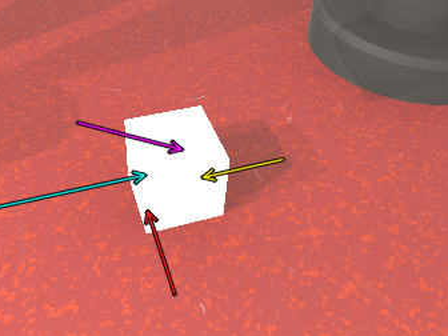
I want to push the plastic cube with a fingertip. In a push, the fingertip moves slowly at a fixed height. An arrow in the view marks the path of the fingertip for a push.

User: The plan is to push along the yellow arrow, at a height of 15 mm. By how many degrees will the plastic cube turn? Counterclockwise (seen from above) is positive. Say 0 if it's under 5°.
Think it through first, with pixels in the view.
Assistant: The push goes from (282, 159) to (203, 177).
In the view, it goes mostly left.
The center of mass is at (174, 168). Projected to the push's height, it's at (174, 163).
The push's line passes below the center of mass.
Pushing left, below the center of mass, turns it clockwise.
Answer: -33
